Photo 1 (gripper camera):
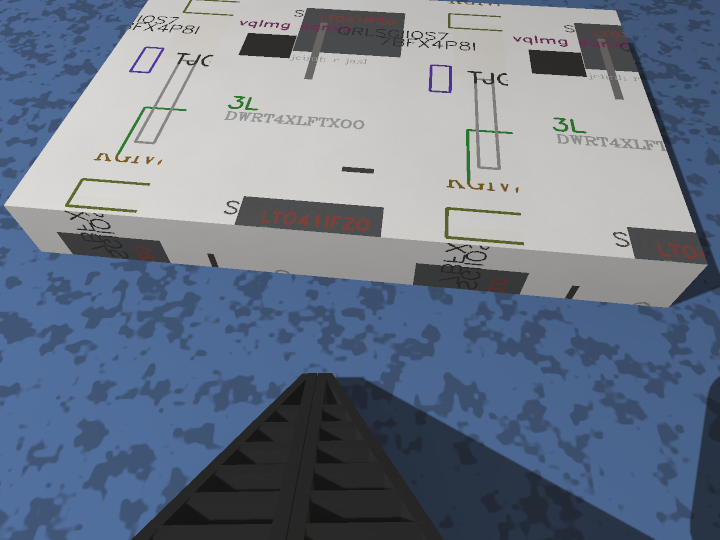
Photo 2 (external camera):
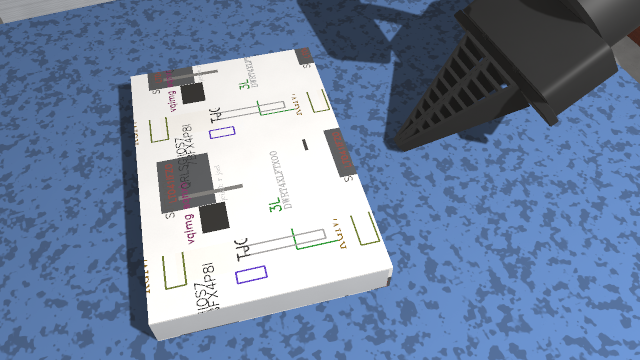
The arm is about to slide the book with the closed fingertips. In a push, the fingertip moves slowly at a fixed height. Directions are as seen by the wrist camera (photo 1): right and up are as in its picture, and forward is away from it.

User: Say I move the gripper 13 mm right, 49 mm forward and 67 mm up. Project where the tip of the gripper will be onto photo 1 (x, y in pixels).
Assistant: (366, 165)

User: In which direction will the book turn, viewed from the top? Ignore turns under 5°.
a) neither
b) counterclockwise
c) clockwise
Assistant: a

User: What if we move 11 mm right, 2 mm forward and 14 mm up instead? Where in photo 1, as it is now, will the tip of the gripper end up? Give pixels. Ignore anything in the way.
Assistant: (360, 334)

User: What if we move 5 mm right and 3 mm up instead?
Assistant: (337, 378)
